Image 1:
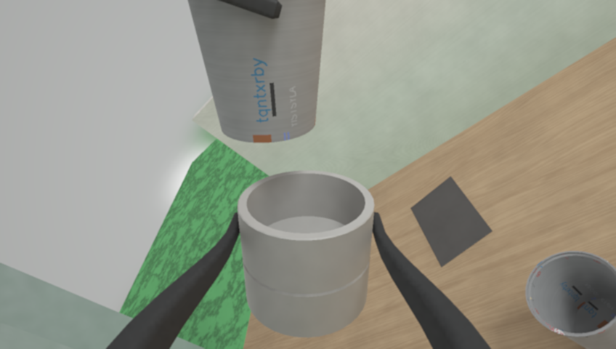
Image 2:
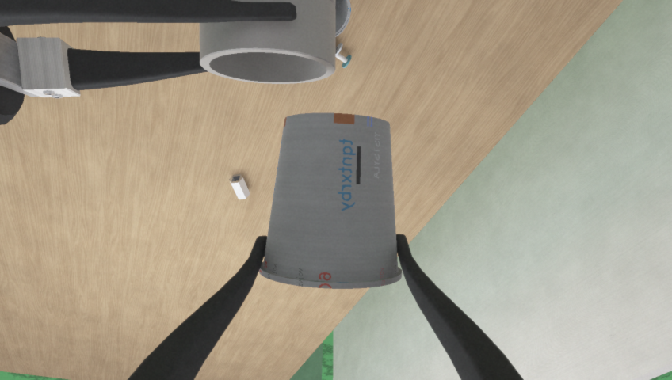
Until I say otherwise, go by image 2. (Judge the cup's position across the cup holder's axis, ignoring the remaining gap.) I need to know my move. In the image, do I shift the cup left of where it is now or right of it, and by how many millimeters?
Left of it, 27.3 mm
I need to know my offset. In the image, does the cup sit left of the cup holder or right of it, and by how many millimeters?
Right of it, 27.3 mm
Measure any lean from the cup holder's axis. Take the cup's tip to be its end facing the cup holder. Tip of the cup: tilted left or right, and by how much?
Right by 3°
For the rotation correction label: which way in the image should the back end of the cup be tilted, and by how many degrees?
Right, 3°
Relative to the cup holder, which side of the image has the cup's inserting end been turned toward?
Right
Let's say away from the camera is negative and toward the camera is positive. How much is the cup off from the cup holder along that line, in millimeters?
+13.7 mm
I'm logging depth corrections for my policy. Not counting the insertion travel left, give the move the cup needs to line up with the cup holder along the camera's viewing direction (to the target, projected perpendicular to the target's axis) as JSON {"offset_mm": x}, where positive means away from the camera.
{"offset_mm": 13.7}
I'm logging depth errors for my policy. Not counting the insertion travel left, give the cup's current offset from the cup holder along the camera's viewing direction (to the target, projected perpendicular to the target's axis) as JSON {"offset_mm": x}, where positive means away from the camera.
{"offset_mm": -13.7}
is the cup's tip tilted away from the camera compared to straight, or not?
yes
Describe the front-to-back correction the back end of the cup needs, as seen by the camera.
Leaning away from the camera
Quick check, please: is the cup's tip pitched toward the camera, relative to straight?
No
